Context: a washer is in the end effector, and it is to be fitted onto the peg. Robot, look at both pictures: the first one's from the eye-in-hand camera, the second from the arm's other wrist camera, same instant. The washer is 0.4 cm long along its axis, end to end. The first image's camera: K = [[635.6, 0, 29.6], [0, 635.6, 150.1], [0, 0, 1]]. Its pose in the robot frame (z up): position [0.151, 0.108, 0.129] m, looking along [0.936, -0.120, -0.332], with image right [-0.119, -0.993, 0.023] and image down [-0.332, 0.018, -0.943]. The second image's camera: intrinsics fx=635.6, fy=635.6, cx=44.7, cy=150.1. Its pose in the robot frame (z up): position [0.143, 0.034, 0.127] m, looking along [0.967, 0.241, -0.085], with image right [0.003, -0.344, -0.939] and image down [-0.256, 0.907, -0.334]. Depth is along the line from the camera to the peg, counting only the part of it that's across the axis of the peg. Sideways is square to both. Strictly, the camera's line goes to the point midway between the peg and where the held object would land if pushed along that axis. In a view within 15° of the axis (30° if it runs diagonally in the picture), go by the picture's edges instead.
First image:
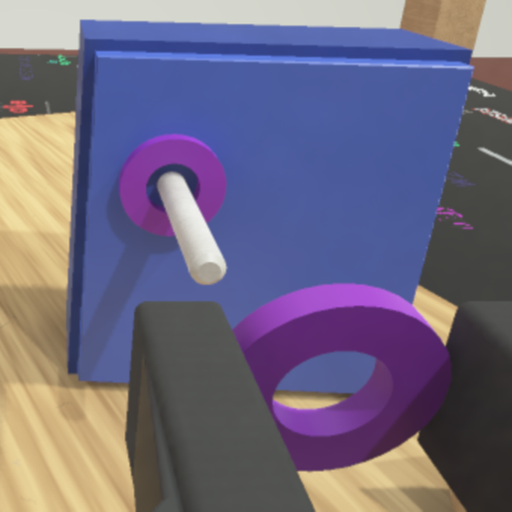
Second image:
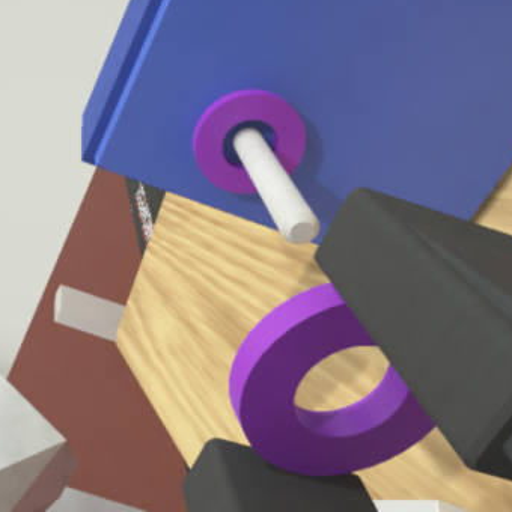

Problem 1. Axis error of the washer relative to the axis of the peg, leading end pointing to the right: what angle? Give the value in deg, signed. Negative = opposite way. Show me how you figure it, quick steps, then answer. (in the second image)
Leading end at (334, 368)
10 mm back along its center line: (381, 434)
If it were straight, that would be at (368, 434)
The difference has a component of 11.5 px to the right
At about 9.67 px/mm, that's 11.5 / 9.67 = 1.2 mm
Its back end leans asin(1.2 / 10) = 7° that way, so its leading end points to the left
Final answer: -7
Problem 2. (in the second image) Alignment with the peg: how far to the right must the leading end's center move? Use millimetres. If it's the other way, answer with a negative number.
5.4
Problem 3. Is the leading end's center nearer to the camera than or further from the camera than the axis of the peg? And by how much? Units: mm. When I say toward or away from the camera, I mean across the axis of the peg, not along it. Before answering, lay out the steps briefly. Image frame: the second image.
The second image: leading end at (334, 368), peg at (302, 232)
The first image: leading end at (318, 369), peg at (209, 272)
Let g be the gap along the axis, d the offset away from the second image's camera, and s the offset to the right in the second image
s ≈ -5.4 mm
In the second image it looks 16.0 mm out along the axis: 0.58 g + 0.82 d + 0.03 s = 16.0
In the first image it looks 7.3 mm across the axis (right is positive): -0.9 d + 0.43 s = 7.3
Solving: g = 43.0 mm, d = -10.7 mm
Final answer: Nearer, 10.7 mm
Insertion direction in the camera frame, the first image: [0.04, -0.33, 0.94]
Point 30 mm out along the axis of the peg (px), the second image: (367, 339)
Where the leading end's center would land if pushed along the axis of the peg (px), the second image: (250, 201)
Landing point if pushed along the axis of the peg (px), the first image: (228, 217)
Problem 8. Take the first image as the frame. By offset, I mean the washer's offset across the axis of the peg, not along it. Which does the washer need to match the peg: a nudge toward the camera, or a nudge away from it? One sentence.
It needs a nudge away from the camera.
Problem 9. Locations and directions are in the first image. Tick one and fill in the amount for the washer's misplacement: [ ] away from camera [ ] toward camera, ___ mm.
Toward camera, 9.0 mm
